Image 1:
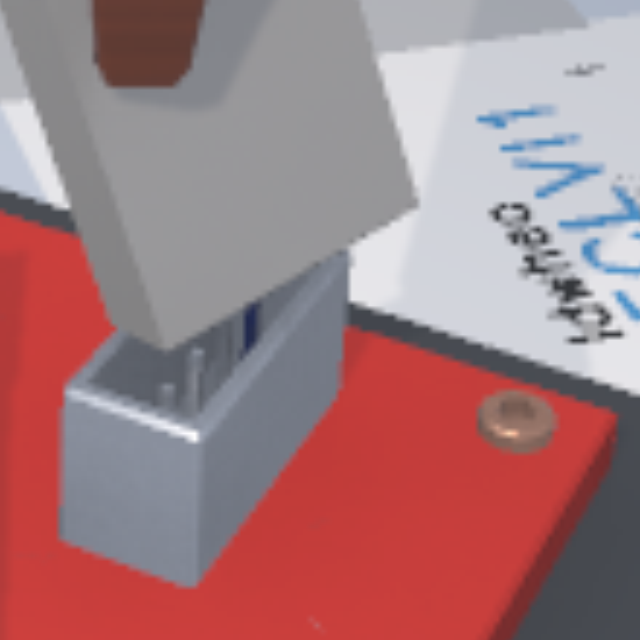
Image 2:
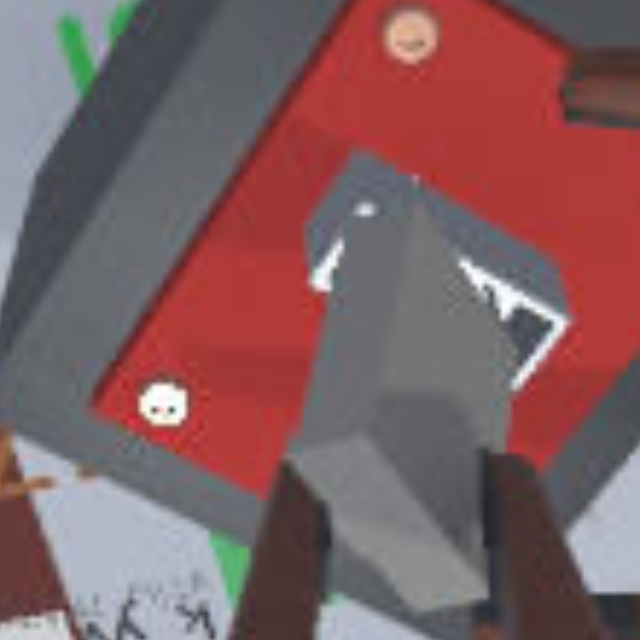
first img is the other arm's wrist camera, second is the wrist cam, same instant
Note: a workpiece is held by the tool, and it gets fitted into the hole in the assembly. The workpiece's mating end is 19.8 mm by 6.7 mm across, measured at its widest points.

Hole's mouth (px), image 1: (213, 314)
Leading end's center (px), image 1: (267, 267)
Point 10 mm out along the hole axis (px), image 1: (222, 181)
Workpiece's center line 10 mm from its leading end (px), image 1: (222, 126)
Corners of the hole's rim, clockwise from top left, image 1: (231, 219), (331, 251), (193, 420), (86, 383)
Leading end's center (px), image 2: (435, 284)
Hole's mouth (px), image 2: (441, 302)
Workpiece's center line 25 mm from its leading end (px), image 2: (395, 509)
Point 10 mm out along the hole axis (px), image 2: (450, 357)
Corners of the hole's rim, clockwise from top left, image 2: (367, 217), (557, 324), (511, 383), (323, 280)
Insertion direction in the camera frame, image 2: [-0.03, -0.51, 0.86]
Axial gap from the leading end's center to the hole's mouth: 3 mm
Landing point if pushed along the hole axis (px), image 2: (433, 269)
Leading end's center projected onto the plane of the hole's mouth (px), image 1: (264, 305)

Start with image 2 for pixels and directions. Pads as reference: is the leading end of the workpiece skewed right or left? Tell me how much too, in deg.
Right, 9.0°

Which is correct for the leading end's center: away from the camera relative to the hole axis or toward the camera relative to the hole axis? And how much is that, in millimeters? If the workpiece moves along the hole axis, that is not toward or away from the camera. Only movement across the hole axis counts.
Toward, 3 mm

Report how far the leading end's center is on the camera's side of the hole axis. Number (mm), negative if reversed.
3

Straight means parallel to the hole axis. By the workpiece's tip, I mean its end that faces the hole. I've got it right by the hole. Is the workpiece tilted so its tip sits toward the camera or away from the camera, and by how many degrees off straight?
Tip toward the camera, 16.8°

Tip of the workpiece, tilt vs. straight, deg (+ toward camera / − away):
16.8°

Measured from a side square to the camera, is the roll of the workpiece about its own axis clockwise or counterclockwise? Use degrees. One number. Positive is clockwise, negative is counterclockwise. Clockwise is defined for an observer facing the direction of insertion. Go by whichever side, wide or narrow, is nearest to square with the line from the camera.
-34.6

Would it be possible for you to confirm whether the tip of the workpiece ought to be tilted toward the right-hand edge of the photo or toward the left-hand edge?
It ought to be tilted toward the left-hand edge.

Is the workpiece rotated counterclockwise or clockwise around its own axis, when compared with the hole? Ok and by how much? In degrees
Clockwise, 29.3°

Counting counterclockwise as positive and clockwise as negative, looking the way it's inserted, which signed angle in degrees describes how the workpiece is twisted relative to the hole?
-29.3°

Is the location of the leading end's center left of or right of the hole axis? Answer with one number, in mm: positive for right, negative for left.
0

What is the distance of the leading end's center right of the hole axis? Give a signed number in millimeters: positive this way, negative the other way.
0

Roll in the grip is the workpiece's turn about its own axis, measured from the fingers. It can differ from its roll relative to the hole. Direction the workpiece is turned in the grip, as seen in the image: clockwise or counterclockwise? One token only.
counterclockwise

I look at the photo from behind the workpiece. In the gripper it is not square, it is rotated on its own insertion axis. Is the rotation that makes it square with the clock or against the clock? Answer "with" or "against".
with

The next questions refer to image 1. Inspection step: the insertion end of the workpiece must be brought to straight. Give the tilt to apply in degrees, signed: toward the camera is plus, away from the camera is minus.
-8.2°

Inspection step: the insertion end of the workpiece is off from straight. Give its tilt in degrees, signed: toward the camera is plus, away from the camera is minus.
8.2°

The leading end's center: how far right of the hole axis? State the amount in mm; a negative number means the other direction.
3

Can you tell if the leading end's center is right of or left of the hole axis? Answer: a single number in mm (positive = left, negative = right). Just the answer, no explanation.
-3
